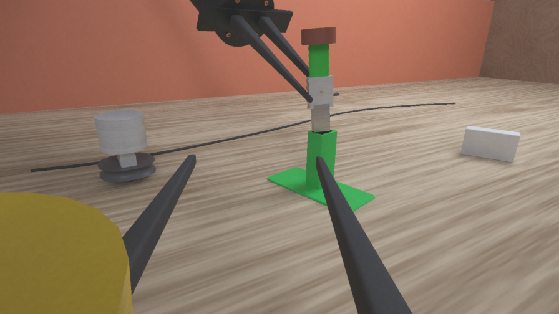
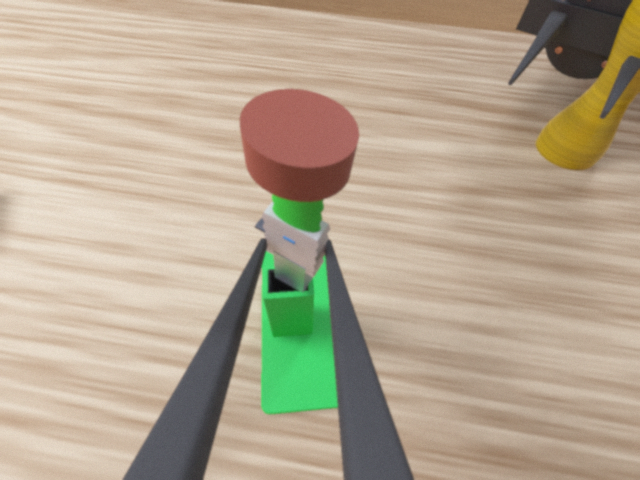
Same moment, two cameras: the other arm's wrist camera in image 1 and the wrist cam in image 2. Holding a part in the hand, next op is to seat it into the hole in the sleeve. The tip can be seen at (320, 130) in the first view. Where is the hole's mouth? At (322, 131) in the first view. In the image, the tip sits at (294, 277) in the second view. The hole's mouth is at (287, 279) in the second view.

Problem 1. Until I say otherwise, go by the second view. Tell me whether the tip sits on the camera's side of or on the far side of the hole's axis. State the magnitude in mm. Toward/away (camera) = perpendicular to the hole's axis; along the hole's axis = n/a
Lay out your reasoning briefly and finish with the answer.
The second view: tip at (294, 277), hole at (287, 279)
The first view: tip at (320, 130), hole at (322, 131)
Let g be the gap along the axis, d the offset away from the second view's camera, and s the offset to the right in the second view
s ≈ 2.7 mm
In the second view it looks 0.6 mm out along the axis: 0.46 g + 0.89 d - 0.02 s = 0.6
In the first view it looks 0.7 mm out along the axis: 0.97 g - 0.15 d - 0.21 s = 0.7
Solving: g = 1.3 mm, d = 0.1 mm
So: 0.1 mm to the far side

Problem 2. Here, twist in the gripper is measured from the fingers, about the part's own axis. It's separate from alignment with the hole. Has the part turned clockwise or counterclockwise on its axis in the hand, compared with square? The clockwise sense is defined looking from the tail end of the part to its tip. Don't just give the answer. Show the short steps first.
Across its tip, its midline runs from (281, 270) to (307, 285)
Square in the fingers, that would run from (278, 277) to (309, 278)
So it's rolled about 30° clockwise
So: clockwise

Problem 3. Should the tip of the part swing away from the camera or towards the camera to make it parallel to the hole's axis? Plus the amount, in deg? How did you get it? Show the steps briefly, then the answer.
If it were straight, the part would be seen about 28° from end-on
It's seen about 24° from end-on
Its tail end leans 28 - 24 = 4° towards the camera, so its tip points away from the camera
So: 4° towards

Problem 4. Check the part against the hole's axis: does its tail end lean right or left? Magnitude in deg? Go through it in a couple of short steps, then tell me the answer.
Tip at (294, 277)
50 mm back along its center line: (296, 210)
If it were straight, that would be at (289, 203)
The difference has a component of 6.7 px right
At about 3.21 px/mm, that's 6.7 / 3.21 = 2.1 mm
Its tail end leans asin(2.1 / 50) = 2° that way, so its tip points left
So: 2° right

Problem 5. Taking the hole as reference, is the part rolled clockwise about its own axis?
yes
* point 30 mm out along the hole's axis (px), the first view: (324, 97)
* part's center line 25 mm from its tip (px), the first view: (320, 101)
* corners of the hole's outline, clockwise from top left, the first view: (312, 131), (323, 128), (332, 130), (321, 134)
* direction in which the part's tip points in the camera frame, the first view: [0.06, 0.94, 0.33]
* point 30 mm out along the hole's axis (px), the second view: (284, 241)
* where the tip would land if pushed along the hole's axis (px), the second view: (294, 279)
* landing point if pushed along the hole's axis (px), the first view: (320, 131)

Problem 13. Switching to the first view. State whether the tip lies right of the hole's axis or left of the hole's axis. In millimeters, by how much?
1.6 mm left

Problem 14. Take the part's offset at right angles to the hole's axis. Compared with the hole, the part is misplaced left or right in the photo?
Left
